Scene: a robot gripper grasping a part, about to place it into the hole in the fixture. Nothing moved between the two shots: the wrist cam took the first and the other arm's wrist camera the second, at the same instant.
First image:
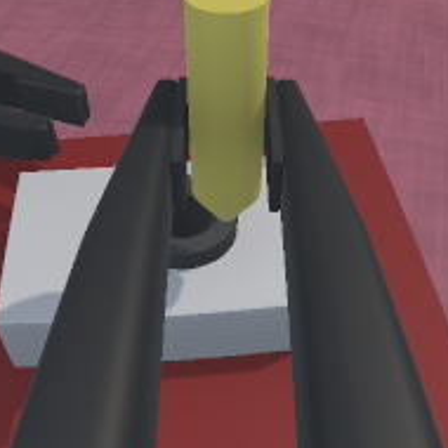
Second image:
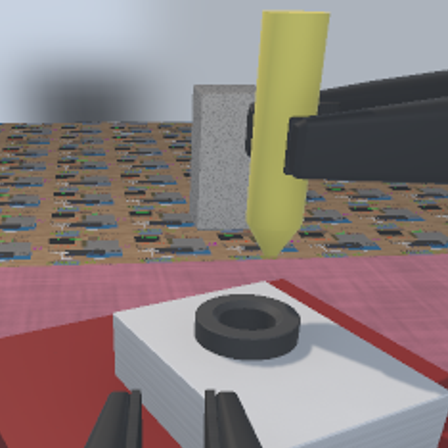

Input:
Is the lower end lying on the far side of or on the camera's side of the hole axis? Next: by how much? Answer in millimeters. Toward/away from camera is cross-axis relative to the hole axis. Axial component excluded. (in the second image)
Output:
Far side, 19 mm
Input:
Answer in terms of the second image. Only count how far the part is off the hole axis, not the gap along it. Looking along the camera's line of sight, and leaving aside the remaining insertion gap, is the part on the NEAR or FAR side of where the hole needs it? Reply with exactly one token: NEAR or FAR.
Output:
FAR
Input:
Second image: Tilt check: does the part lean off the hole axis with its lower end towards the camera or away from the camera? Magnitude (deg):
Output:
0°
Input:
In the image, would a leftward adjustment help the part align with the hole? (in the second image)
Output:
Yes
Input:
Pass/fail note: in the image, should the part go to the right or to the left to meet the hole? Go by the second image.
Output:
To the left
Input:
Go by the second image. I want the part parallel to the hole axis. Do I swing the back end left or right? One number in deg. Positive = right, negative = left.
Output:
0
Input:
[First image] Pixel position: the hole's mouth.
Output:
(182, 211)
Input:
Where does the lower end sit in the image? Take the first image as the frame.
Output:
(226, 215)
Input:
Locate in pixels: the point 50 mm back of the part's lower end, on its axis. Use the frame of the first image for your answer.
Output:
(226, 58)
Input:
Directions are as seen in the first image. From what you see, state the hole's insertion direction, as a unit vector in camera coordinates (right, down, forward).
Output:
[0.00, 0.79, 0.61]
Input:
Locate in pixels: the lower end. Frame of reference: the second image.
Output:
(270, 254)
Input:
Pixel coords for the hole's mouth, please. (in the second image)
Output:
(247, 314)
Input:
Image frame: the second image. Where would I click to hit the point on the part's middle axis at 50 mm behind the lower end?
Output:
(288, 80)
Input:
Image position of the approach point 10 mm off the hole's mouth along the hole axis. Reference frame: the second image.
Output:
(250, 284)
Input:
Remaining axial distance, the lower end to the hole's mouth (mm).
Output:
13 mm
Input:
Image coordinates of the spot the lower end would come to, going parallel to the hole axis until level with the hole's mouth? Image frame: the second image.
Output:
(266, 292)
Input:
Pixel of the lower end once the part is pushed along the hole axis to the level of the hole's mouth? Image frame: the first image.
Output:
(226, 247)
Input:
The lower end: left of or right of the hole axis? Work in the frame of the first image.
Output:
Right
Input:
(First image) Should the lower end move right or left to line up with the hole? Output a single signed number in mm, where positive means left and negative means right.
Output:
13
